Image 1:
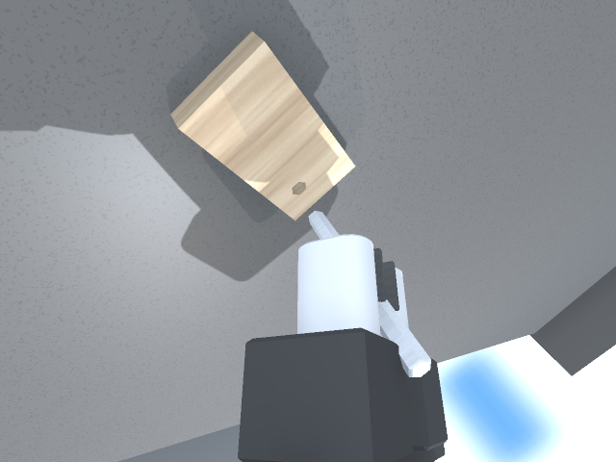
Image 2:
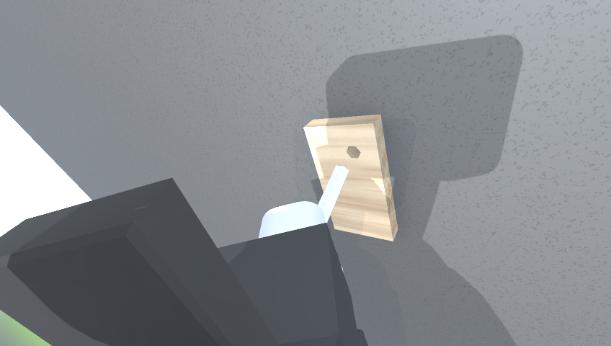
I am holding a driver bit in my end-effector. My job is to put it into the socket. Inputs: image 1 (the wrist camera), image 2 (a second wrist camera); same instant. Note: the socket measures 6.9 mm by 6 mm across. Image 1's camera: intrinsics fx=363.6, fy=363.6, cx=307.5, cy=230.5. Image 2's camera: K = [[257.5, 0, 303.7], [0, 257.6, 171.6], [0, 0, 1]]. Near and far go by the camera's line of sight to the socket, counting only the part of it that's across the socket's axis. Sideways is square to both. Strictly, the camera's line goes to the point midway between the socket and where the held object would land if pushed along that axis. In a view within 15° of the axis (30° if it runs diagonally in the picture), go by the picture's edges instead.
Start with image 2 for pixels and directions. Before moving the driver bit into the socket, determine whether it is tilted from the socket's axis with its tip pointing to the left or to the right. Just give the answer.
Left
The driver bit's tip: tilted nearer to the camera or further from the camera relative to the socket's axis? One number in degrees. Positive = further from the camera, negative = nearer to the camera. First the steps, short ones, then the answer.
Tip at (342, 169)
10 mm back along its center line: (333, 189)
If it were straight, that would be at (331, 183)
The difference has a component of 4.1 px further from the camera
At about 1.81 px/mm, that's 4.1 / 1.81 = 2.3 mm
Its tail end leans asin(2.3 / 10) = 13° that way, so its tip points nearer to the camera
Final answer: -13
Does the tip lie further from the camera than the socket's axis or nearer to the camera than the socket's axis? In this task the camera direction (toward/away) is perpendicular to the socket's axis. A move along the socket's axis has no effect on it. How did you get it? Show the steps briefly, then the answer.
Image 2: tip at (342, 169), socket at (353, 152)
Image 1: tip at (315, 217), socket at (299, 188)
Let g be the gap along the axis, d the offset away from image 2's camera, and s the offset to the right in image 2
s ≈ 0.7 mm
In image 2 it looks 8.0 mm out along the axis: 0.62 g + 0.78 d = 8.0
In image 1 it looks 12.1 mm out along the axis: 0.73 g - 0.54 d - 0.41 s = 12.1
Solving: g = 15.5 mm, d = -2.0 mm
Final answer: Nearer
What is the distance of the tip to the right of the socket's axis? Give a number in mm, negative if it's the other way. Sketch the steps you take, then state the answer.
Tip at (342, 169), socket at (353, 152)
Gap along the axis ≈ 15.5 mm
Pushed straight in, it lands at (356, 150)
Its miss has a component of 1.6 px to the right
Scale that way ≈ 2.28 px/mm
Offset = 1.6 / 2.28 = 0.7 mm
Final answer: +0.7
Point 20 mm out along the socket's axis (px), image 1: (324, 220)
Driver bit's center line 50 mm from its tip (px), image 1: (377, 306)
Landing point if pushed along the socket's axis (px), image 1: (296, 192)
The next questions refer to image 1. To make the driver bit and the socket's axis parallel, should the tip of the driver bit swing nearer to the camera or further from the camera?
Nearer
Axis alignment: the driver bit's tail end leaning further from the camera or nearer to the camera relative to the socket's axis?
Nearer
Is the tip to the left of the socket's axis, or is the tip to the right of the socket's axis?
Left
